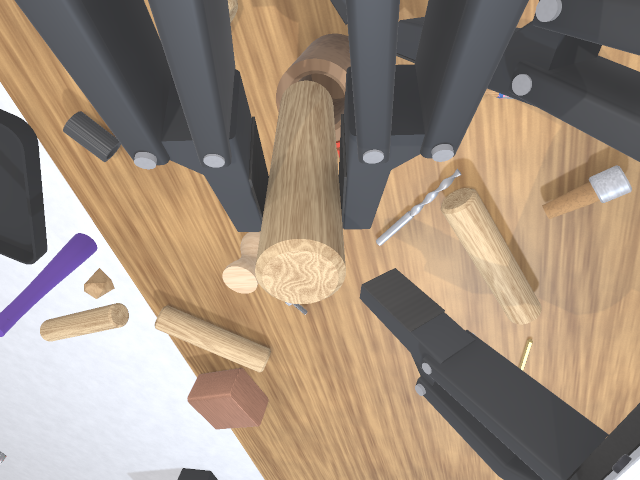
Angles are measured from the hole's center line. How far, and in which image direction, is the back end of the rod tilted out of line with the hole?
12.6° to the right
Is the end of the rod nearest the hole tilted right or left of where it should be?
left
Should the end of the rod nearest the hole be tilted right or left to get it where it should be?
right
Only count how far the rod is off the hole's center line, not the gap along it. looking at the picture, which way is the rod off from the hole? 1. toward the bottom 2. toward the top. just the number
2
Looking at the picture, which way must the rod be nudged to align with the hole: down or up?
Down
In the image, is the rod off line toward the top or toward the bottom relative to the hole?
Toward the top
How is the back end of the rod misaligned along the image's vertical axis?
Tilted down
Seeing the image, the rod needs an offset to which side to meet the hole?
The right
